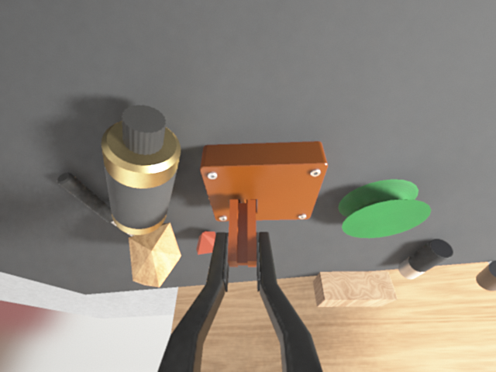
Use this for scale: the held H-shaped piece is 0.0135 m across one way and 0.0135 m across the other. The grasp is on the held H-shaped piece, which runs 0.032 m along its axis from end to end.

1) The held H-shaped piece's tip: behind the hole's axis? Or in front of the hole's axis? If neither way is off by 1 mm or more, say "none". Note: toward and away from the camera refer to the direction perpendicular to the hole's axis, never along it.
In front

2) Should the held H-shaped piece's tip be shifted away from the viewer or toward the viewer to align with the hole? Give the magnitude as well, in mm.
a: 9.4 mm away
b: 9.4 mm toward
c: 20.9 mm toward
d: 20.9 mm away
a

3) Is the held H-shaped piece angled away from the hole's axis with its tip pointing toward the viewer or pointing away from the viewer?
Toward

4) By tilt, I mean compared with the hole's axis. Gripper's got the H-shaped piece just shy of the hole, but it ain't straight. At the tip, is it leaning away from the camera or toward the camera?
Toward
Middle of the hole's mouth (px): (243, 207)
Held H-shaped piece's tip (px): (243, 204)
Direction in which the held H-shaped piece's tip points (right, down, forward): [0.00, -0.87, 0.50]
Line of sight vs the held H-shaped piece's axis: 65 degrees
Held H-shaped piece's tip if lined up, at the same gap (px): (243, 213)
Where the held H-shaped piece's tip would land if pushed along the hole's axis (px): (243, 198)
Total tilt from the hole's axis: 7 degrees
